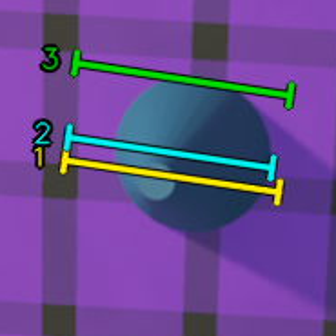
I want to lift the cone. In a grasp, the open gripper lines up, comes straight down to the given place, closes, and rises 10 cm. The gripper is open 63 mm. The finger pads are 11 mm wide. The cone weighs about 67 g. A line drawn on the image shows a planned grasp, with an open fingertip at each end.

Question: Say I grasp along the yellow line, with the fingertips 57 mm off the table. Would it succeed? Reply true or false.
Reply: true
